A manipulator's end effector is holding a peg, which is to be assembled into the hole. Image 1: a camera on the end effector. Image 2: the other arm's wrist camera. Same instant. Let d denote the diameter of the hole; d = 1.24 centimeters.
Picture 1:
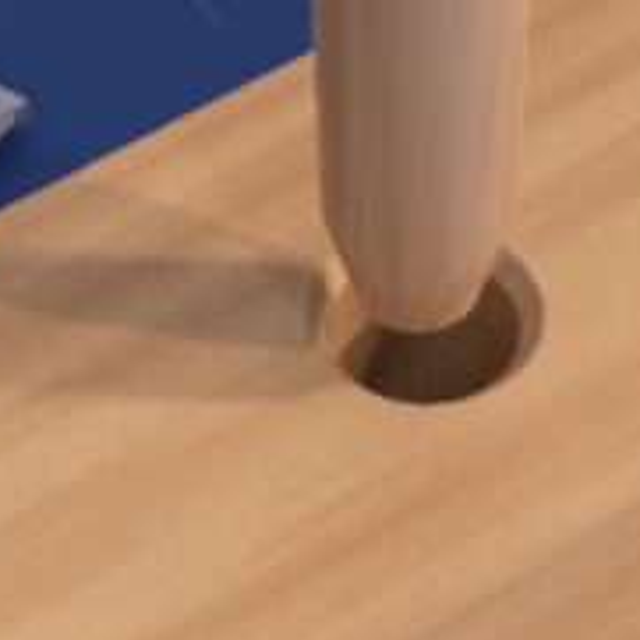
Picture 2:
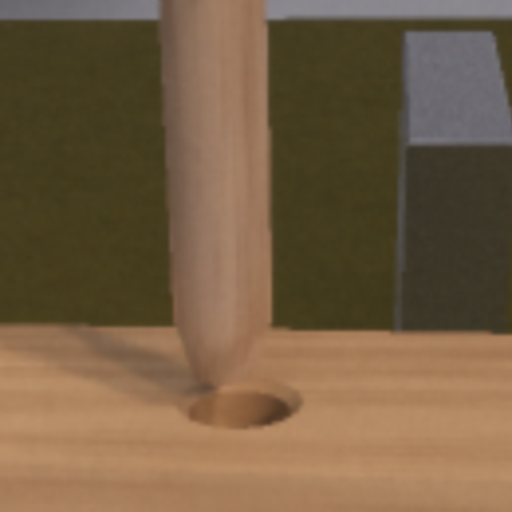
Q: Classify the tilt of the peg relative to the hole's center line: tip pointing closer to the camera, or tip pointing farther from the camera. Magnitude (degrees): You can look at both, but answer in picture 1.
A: 1° closer
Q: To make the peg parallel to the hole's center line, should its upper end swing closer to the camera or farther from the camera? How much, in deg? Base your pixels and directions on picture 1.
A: 1° closer
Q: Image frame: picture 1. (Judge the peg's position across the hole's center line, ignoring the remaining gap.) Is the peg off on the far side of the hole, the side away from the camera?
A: No
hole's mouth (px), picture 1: (424, 313)
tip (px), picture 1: (417, 285)
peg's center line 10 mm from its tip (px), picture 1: (418, 153)
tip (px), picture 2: (224, 373)
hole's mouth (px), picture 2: (239, 401)
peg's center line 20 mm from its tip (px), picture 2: (219, 206)
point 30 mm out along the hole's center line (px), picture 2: (235, 153)
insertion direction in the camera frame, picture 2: [0.03, 0.86, 0.50]
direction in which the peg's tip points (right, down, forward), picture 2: [0.04, 0.88, 0.48]
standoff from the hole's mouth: 4 mm
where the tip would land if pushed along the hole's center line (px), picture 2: (225, 405)
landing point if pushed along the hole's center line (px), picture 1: (414, 334)
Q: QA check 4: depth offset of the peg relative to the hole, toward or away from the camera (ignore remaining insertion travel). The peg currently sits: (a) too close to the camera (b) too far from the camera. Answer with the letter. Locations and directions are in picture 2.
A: a
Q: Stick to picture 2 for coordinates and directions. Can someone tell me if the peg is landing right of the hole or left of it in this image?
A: It's landing left of it.
